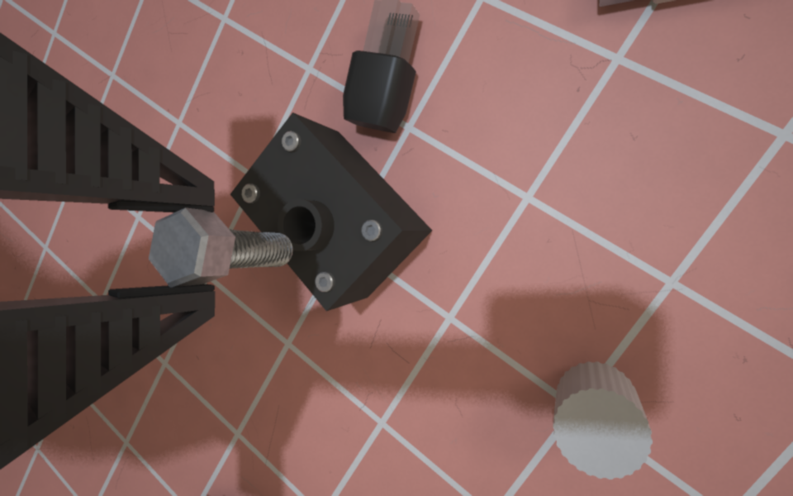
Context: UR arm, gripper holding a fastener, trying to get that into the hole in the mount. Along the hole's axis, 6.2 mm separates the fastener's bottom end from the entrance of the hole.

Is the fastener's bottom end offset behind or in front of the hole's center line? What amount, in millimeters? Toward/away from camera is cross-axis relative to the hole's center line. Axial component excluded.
Behind, 1.5 mm
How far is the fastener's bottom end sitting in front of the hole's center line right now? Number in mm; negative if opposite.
-1.5
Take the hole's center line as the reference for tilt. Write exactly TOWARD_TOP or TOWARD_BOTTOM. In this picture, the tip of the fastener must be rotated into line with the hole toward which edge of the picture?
TOWARD_TOP
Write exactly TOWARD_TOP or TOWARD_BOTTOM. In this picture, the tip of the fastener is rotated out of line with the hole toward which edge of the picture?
TOWARD_BOTTOM
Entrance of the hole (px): (299,225)
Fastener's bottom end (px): (279,249)
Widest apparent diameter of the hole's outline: 38 px
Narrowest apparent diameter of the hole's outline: 32 px
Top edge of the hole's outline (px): (298,206)
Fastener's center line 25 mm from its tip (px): (196,248)
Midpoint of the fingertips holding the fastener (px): (208,248)
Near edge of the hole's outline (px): (315,224)
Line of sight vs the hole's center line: 34°
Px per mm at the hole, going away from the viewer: 3.4
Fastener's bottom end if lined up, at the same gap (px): (283,224)
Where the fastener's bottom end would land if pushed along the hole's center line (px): (294,248)
